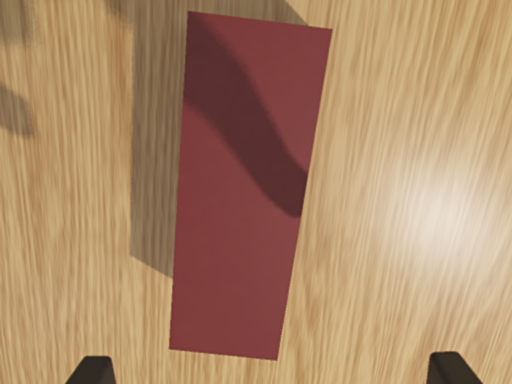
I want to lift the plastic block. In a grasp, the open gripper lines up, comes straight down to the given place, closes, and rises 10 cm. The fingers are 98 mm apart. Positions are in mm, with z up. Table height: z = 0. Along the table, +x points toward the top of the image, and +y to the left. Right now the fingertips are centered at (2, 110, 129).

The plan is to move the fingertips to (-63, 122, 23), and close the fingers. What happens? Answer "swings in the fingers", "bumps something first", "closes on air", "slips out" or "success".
slips out

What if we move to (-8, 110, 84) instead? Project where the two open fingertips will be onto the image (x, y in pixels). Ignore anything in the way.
(153, 318) and (384, 314)
